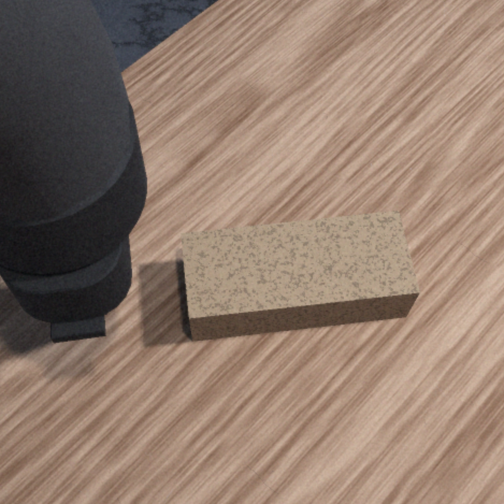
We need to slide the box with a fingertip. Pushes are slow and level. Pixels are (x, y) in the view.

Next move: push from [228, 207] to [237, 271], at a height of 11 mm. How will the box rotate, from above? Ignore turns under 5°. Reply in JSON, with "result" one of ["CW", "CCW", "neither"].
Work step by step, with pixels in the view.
In the view, it goes mostly down.
The center of mass is at [295, 276].
The push's line passes left of the center of mass.
Pushing down, left of the center of mass, turns it counterclockwise.
Answer: {"result": "CCW"}
